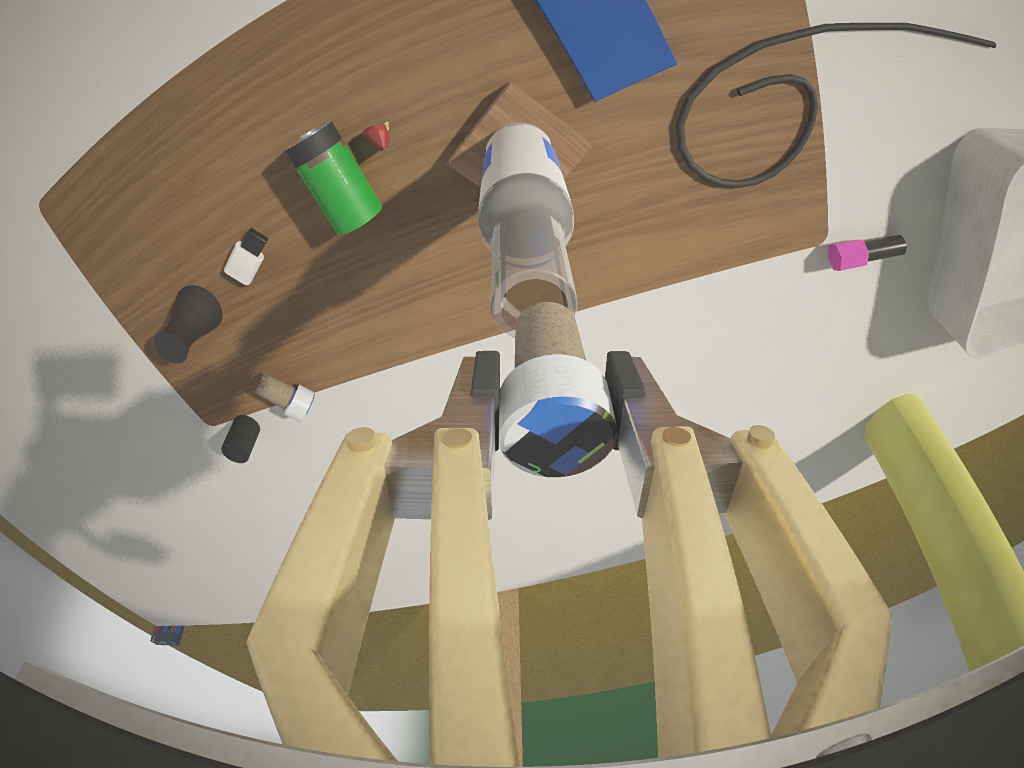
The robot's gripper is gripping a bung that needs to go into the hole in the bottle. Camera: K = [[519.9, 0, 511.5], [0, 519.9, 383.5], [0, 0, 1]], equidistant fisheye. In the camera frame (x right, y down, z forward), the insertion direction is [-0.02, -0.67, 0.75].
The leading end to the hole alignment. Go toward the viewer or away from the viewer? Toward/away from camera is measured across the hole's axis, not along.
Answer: Toward
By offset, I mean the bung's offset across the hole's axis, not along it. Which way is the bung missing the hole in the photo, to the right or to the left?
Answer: It's missing it to the right.
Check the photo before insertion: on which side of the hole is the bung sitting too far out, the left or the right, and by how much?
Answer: The right, 2.3 mm
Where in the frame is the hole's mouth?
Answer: [534, 307]
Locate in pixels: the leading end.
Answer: [546, 327]
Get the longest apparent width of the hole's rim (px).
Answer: 67 px
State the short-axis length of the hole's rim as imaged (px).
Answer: 55 px
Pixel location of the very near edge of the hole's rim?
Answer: [531, 279]
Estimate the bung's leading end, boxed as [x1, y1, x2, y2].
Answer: [515, 301, 576, 351]
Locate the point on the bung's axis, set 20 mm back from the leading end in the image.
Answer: [552, 383]
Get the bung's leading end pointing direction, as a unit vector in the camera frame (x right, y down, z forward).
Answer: [-0.02, -0.67, 0.75]
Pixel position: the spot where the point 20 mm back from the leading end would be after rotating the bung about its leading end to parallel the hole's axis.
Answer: [552, 383]
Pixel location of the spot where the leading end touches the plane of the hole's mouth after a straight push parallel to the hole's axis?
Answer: [544, 316]
